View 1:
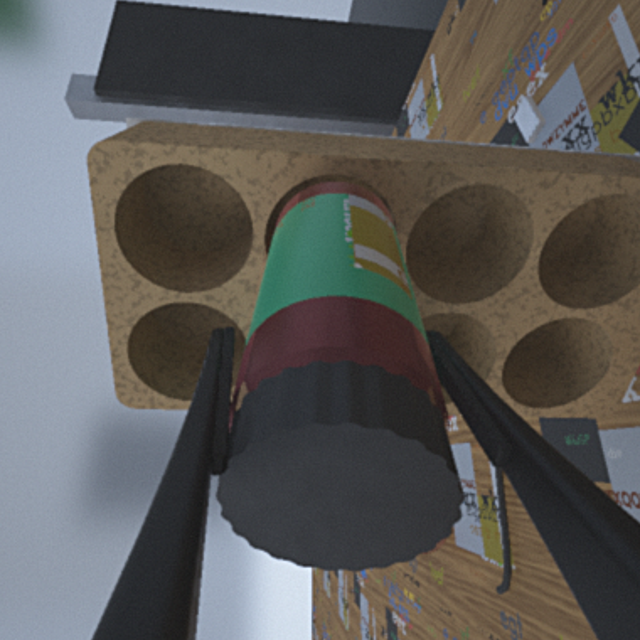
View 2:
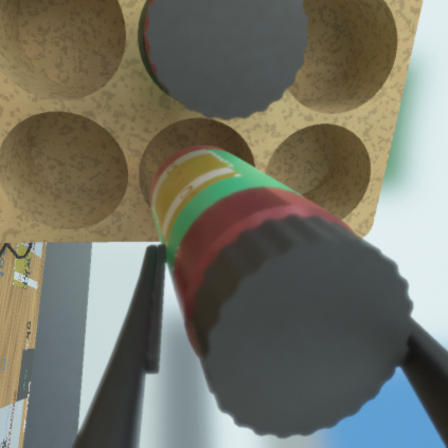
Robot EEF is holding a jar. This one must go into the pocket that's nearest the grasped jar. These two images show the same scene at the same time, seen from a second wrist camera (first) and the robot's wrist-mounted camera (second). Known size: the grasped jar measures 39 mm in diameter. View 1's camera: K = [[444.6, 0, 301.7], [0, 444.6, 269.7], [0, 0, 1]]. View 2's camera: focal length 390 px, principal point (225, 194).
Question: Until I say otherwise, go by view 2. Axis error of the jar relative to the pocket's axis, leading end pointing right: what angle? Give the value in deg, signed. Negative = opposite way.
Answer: -7.5
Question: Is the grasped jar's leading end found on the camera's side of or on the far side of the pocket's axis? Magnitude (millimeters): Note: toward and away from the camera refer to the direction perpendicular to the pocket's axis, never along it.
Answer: 4.6 mm to the far side
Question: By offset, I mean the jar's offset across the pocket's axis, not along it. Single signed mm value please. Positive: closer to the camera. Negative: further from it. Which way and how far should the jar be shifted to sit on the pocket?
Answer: 4.6
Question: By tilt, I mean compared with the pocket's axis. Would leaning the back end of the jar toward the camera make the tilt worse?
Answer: Yes
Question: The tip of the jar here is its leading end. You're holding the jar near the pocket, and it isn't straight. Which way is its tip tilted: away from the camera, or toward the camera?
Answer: away
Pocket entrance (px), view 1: (331, 240)
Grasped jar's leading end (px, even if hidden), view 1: (334, 236)
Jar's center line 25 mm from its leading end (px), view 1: (335, 274)
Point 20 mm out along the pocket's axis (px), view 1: (338, 263)
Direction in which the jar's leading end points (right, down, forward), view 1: [0.06, -0.50, 0.86]
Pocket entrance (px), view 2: (198, 176)
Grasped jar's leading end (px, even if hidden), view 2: (200, 194)
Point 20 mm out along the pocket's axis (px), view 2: (203, 194)
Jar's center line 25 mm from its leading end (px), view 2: (216, 214)
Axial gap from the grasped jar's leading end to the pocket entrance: 8.3 mm
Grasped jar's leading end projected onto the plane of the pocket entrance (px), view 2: (198, 187)
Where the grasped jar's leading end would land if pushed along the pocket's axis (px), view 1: (331, 227)
